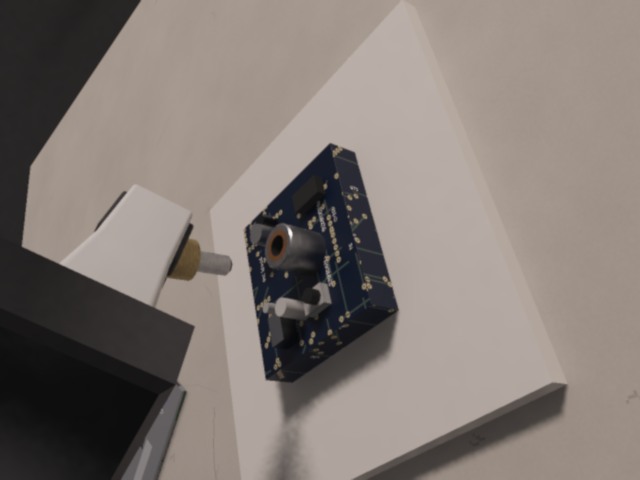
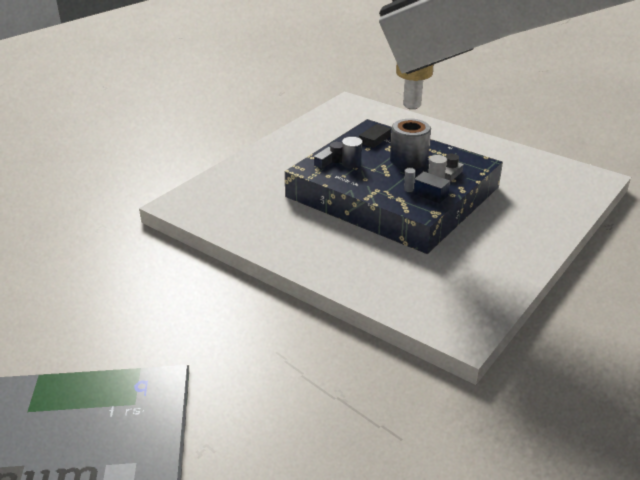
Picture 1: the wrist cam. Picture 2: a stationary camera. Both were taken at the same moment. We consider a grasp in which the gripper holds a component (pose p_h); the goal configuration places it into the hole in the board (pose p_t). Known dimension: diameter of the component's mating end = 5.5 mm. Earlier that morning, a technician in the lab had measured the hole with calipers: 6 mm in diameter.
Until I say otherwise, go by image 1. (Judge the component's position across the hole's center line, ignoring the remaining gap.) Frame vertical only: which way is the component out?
Toward the bottom

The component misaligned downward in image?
Yes

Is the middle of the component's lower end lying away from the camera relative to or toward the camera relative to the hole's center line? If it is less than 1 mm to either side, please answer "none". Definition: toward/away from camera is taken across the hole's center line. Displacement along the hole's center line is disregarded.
away

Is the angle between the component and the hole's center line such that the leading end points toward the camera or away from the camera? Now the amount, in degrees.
toward, 1°

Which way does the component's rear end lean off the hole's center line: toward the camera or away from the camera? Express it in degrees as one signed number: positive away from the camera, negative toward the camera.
1

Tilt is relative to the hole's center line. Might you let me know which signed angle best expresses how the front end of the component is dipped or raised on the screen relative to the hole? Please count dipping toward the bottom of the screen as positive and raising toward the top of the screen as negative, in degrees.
-3°

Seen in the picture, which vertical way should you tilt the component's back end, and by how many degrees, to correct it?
Up, 3°
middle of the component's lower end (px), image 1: (228, 266)
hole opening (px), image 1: (277, 245)
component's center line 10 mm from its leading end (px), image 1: (194, 260)
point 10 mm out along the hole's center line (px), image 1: (246, 238)
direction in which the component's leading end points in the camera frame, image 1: [0.80, 0.17, 0.58]
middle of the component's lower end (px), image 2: (412, 106)
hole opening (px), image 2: (411, 126)
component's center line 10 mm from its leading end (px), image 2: (414, 75)
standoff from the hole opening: 11.0 mm
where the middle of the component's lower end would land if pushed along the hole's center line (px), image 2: (409, 139)
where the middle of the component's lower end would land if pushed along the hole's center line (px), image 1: (263, 273)

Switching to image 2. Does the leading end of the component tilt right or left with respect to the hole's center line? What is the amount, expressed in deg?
0°

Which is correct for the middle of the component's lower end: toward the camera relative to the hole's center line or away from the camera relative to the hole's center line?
toward

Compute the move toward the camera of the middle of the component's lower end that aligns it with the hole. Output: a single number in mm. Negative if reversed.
-9.1
